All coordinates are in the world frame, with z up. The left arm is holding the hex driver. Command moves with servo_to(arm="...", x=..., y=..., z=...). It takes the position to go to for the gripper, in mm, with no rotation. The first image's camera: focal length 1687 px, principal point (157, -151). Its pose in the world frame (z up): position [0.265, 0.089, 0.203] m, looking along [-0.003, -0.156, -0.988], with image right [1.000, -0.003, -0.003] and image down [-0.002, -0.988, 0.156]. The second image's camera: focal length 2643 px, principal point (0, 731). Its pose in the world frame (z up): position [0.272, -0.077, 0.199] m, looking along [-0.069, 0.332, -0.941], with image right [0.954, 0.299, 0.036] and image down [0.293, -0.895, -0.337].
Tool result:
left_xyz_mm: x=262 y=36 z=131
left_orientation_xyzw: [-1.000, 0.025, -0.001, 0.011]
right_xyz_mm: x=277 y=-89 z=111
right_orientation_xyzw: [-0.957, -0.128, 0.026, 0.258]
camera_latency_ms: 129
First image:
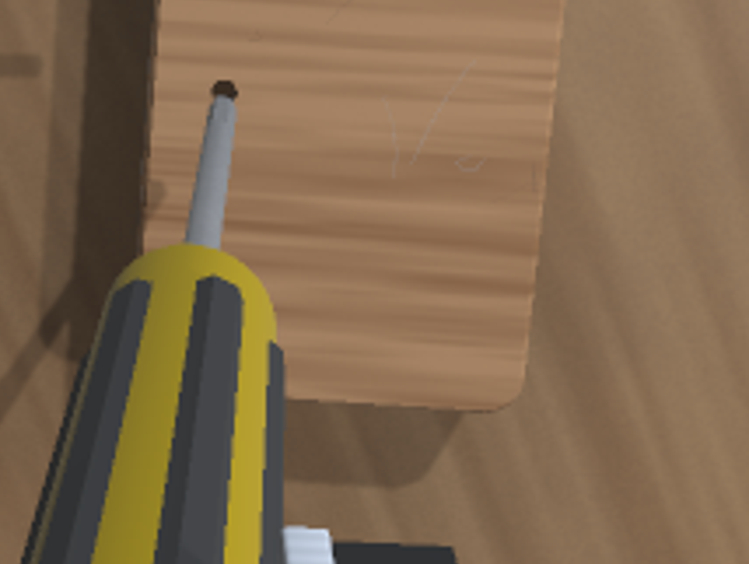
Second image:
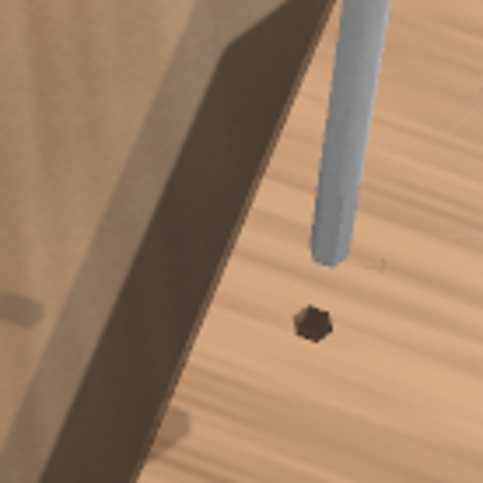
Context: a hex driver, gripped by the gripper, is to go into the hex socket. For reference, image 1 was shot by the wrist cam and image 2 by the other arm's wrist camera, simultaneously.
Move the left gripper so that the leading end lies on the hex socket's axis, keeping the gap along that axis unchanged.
servo_to(arm="left", x=262, y=35, z=131)

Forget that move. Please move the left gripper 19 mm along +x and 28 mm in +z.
servo_to(arm="left", x=281, y=36, z=159)
